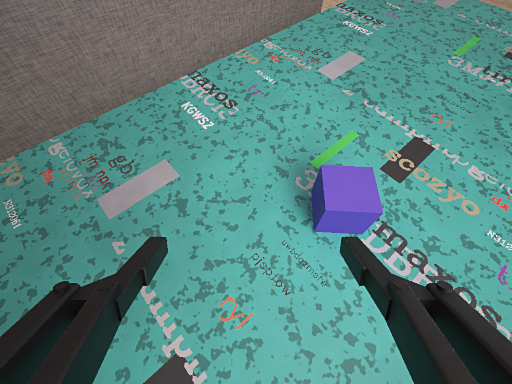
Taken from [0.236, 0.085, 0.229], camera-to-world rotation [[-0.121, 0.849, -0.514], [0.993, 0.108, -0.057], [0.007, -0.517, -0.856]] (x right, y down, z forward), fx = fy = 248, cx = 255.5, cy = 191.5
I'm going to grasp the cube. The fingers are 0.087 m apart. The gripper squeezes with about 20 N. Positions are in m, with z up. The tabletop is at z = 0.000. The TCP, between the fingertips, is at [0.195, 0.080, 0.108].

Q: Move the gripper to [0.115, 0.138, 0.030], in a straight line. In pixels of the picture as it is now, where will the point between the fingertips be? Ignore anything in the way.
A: [327, 197]

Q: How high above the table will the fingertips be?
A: 0.030 m

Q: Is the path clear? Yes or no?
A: No

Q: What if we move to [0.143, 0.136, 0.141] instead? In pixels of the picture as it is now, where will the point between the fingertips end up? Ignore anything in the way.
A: [382, 132]

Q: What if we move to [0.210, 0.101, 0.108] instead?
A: [293, 281]

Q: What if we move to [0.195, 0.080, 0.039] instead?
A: [254, 275]

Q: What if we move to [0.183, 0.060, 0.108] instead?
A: [218, 218]
